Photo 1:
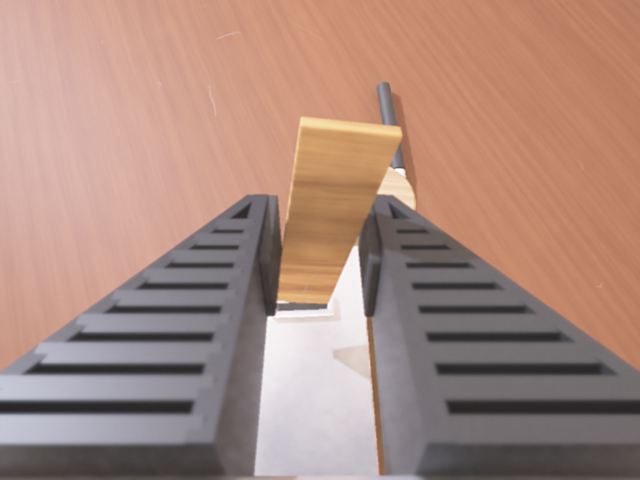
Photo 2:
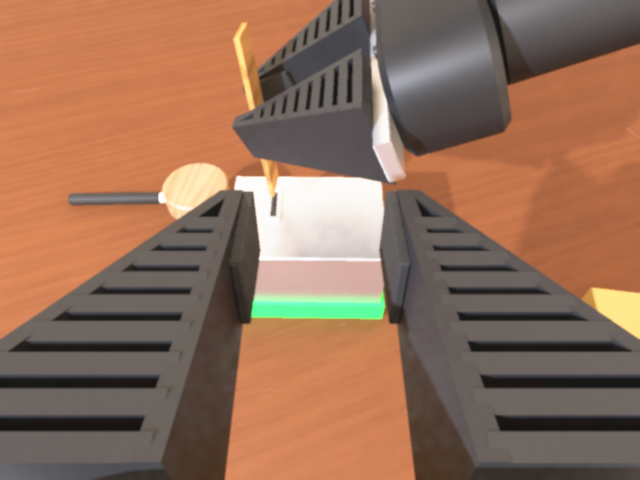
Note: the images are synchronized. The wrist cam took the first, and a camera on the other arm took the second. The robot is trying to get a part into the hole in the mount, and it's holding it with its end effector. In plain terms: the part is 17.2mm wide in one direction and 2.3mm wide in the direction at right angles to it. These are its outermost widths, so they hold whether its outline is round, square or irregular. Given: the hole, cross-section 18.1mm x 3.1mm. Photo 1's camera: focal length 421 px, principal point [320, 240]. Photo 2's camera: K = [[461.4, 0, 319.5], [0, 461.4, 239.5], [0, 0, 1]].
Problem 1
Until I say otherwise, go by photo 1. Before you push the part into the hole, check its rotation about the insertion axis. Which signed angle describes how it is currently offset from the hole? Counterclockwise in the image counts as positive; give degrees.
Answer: -2.2°

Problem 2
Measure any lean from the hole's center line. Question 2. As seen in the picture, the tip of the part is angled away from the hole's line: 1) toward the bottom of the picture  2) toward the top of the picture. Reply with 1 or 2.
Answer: 1

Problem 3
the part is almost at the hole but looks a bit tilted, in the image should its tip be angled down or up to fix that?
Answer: its tip should be angled up.

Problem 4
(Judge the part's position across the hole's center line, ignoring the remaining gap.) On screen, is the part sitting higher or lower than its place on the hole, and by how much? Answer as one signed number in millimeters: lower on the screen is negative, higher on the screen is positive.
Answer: -1.1 mm

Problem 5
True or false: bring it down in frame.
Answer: False

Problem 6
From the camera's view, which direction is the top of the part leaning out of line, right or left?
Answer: Right

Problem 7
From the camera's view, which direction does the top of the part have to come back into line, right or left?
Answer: Left
